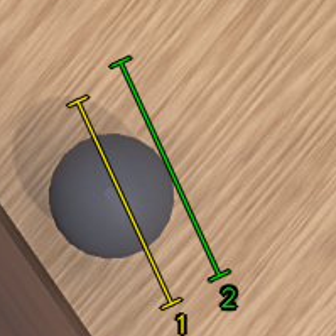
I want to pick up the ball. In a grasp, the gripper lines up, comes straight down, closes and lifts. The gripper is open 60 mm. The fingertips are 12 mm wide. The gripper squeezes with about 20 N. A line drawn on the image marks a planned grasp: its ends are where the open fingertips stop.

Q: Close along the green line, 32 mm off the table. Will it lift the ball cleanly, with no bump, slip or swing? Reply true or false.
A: false
